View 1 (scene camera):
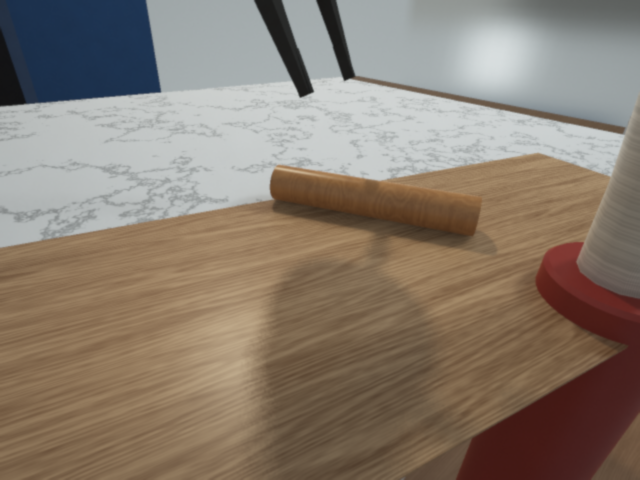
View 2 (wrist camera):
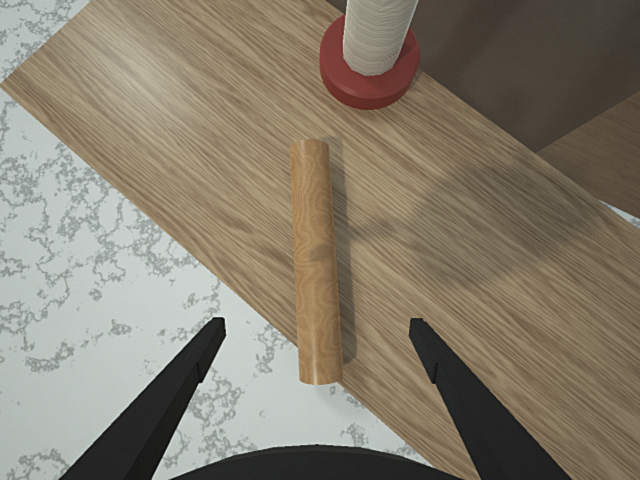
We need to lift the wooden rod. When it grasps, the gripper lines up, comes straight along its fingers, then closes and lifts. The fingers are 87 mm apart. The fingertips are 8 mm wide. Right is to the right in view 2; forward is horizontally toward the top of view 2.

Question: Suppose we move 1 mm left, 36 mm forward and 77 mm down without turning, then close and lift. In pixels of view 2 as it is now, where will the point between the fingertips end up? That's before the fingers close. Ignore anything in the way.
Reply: (317, 262)

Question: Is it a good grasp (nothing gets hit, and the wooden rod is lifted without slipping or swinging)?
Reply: No.
